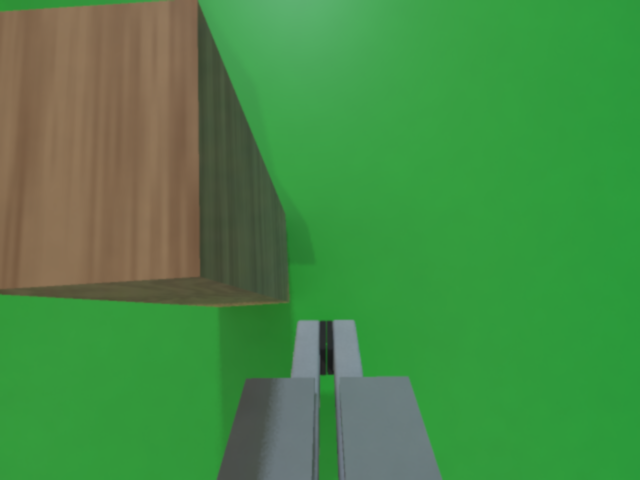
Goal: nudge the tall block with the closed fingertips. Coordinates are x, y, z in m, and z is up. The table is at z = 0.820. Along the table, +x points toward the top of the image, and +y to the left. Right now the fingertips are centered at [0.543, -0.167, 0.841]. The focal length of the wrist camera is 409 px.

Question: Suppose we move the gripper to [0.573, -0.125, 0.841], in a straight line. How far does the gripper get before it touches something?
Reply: About 0.013 m

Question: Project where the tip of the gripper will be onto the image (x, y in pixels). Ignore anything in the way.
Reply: [220, 253]

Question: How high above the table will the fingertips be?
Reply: 0.021 m

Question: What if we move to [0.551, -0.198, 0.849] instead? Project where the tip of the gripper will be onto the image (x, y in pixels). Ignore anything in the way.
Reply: [413, 310]
